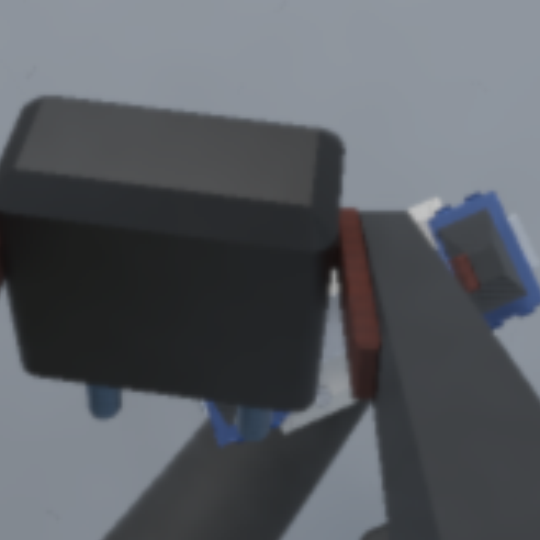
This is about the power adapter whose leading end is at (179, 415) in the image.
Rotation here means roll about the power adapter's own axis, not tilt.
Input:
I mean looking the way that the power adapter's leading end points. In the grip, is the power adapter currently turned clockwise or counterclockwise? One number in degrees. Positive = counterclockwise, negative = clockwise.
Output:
-7
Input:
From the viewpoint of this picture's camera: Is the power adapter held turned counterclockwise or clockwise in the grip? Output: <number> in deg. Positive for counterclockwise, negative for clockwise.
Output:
-7
